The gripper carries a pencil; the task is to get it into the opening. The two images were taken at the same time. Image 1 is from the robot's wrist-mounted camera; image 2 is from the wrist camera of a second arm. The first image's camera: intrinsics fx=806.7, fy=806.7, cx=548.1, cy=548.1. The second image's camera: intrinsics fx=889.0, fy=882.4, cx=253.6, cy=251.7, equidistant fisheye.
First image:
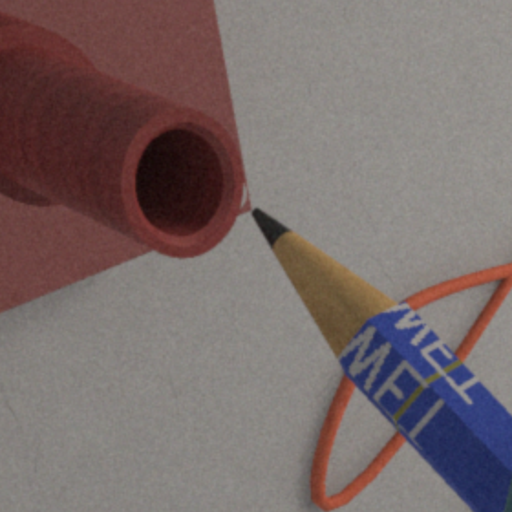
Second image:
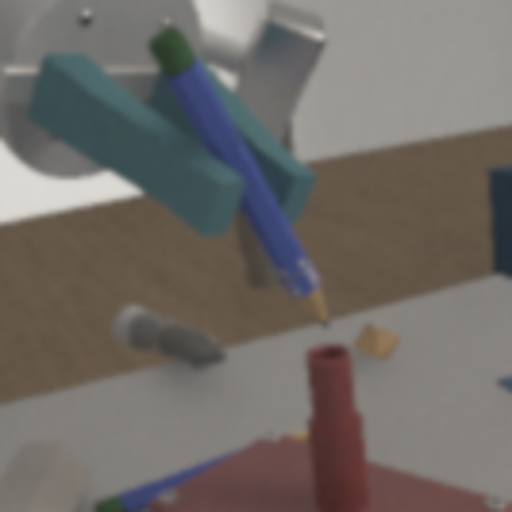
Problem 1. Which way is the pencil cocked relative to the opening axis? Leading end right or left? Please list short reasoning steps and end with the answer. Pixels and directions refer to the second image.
Leading end at (327, 328)
50 mm back along its center line: (258, 205)
If it were straight, that would be at (311, 174)
The difference has a component of 54.4 px left
At about 3.39 px/mm, that's 54.4 / 3.39 = 16.0 mm
Its tail end leans asin(16.0 / 50) = 19° that way, so its leading end points right
Answer: Right

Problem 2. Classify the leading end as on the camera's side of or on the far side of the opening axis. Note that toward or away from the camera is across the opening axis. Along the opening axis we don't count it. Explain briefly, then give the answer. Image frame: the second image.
The second image: leading end at (327, 328), opening at (328, 352)
The first image: leading end at (255, 211), opening at (186, 186)
Let g be the gap along the axis, d the offset away from the second image's camera, and s the offset to the right in the second image
s ≈ 0.8 mm
In the second image it looks 7.7 mm out along the axis: 0.93 g + 0.38 d = 7.7
In the first image it looks 6.4 mm out along the axis: 0.65 g - 0.75 d + 0.16 s = 6.4
Solving: g = 8.6 mm, d = -0.9 mm
Answer: Camera's side

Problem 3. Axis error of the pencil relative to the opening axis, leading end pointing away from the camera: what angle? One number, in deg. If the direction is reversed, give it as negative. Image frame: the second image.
+17
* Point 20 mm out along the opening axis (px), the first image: (329, 251)
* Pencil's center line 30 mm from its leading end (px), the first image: (457, 427)
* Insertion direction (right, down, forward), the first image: [-0.83, -0.45, 0.33]
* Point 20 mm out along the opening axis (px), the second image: (322, 294)
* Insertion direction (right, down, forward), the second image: [0.12, 0.96, 0.26]
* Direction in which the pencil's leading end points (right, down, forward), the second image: [0.44, 0.76, 0.48]
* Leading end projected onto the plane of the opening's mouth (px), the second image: (330, 353)
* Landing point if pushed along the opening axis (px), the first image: (196, 185)
